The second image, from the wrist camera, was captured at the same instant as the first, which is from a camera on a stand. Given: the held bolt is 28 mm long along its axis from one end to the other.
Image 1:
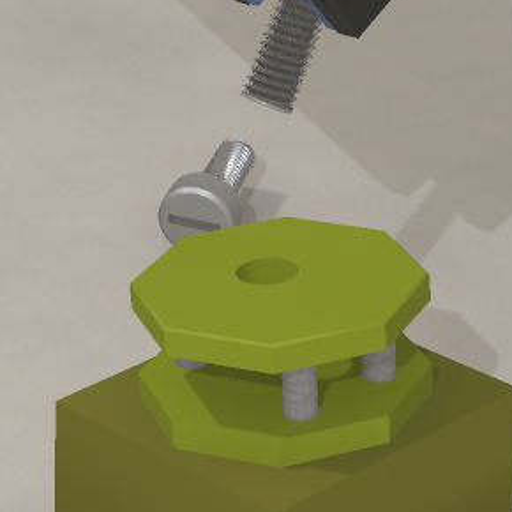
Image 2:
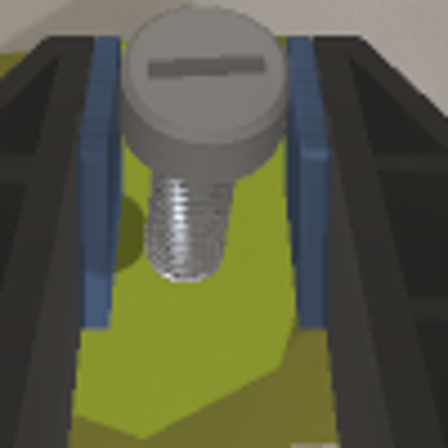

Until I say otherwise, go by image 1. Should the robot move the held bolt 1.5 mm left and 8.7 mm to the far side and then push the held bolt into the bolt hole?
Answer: No. Swing the held bolt's tail end 24° left and 16° to the near side, pivoting on its tip. Then make that move, and slide it straight in.
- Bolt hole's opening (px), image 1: [267, 271]
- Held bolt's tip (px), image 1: [266, 104]
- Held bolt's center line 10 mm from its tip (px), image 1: [291, 36]
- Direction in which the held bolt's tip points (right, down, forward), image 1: [-0.36, 0.92, 0.18]
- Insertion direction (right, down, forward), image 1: [0.03, 0.87, 0.48]
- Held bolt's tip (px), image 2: [184, 249]
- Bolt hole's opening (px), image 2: [107, 231]
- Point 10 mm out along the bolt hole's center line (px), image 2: [106, 224]
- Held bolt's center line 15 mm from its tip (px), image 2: [195, 158]
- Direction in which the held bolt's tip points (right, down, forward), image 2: [-0.08, 0.74, 0.66]
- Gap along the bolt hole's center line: 29.8 mm
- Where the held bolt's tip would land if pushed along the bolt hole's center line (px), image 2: [175, 268]
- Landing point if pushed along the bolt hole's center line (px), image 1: [278, 296]
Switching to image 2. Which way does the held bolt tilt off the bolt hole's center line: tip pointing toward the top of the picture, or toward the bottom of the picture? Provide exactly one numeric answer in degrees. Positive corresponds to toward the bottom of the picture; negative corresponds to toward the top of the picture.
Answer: 29
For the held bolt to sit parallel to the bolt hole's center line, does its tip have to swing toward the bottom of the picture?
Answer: No
